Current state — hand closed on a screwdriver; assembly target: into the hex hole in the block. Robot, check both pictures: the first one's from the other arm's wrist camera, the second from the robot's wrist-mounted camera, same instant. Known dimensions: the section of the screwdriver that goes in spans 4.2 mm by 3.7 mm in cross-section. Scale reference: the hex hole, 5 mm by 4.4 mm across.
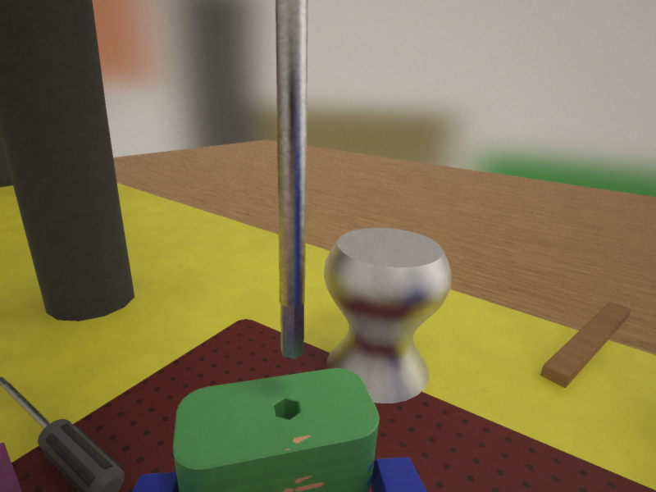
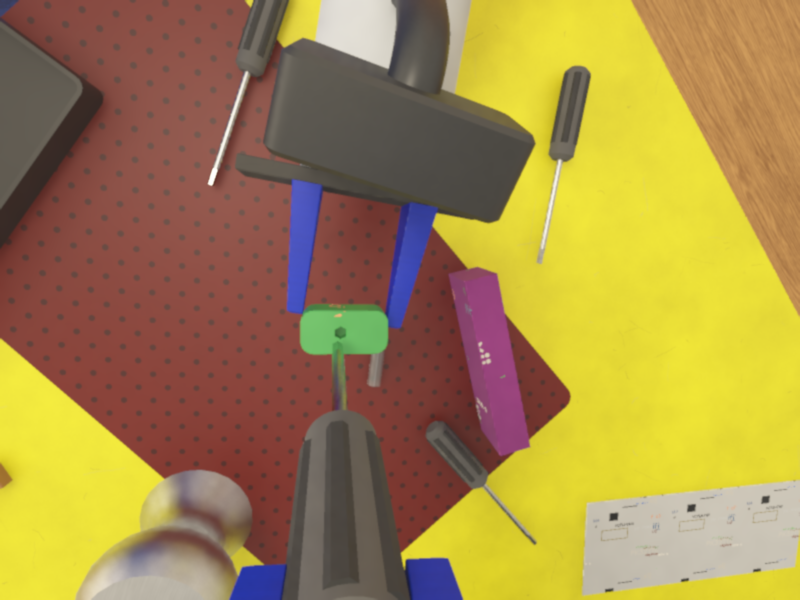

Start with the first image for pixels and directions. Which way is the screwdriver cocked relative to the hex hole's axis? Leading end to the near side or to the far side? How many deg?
near side, 4 deg
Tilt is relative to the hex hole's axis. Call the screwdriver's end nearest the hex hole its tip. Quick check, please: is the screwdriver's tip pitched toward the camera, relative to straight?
Yes
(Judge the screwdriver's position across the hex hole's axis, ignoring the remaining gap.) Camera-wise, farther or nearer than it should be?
Farther
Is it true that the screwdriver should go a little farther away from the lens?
No
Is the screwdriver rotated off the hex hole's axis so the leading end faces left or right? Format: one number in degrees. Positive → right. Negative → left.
0
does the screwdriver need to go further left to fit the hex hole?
yes
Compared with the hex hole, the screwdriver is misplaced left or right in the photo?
Right
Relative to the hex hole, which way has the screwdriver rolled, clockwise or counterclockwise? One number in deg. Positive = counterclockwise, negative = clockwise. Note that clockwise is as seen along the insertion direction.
0
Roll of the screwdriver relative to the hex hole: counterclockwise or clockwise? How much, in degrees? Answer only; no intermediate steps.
0 deg
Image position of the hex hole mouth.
(287, 407)
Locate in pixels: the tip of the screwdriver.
(292, 352)
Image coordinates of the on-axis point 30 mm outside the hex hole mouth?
(287, 251)
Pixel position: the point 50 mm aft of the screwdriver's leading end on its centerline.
(291, 29)
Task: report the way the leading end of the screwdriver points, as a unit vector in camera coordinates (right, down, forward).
[-0.03, 0.94, 0.33]
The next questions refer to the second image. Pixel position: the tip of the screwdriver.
(337, 346)
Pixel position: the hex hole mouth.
(340, 333)
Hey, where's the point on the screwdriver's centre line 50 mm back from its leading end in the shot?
(339, 402)
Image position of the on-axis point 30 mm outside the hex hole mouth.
(342, 352)
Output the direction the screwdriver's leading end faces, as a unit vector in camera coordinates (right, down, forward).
[-0.14, -0.21, 0.97]
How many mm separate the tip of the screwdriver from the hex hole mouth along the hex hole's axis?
9.4 mm
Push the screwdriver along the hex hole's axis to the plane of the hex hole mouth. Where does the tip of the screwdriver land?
(337, 340)
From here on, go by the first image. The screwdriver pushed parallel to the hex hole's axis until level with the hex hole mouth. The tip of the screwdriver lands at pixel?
(291, 394)
